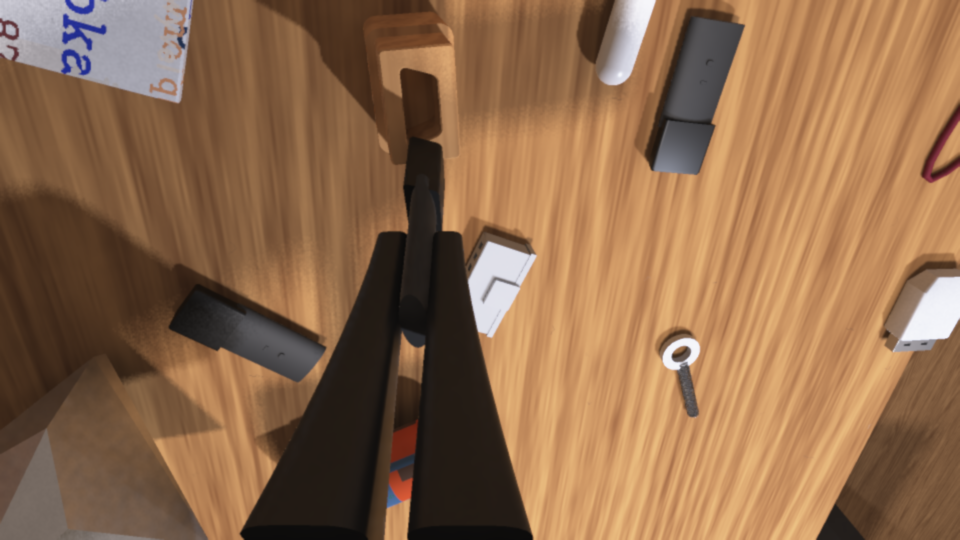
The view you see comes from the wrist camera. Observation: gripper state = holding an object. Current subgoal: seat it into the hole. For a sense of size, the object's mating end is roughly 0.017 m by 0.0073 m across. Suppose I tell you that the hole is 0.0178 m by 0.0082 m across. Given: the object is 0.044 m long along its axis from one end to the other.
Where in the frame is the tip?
(428, 164)
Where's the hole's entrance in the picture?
(421, 107)
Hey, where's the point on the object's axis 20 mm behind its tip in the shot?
(422, 227)
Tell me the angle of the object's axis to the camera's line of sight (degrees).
41
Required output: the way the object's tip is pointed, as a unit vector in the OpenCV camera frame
[0.01, -0.77, 0.64]
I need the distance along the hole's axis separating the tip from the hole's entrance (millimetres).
3.9
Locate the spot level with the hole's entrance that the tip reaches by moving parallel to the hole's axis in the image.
(426, 158)
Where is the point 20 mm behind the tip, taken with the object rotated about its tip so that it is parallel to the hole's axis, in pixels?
(440, 199)
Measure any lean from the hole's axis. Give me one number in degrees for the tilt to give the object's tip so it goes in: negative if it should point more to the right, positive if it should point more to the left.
+16°
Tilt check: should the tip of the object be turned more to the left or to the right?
left
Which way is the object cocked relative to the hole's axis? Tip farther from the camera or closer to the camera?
Closer
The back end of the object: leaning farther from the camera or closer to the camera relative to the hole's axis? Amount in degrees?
16° farther
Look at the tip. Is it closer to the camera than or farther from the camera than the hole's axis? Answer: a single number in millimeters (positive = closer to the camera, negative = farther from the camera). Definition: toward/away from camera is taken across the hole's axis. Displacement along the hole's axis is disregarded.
-11.9
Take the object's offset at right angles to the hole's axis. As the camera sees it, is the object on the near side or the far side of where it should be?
the far side
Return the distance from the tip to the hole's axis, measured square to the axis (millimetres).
12.3
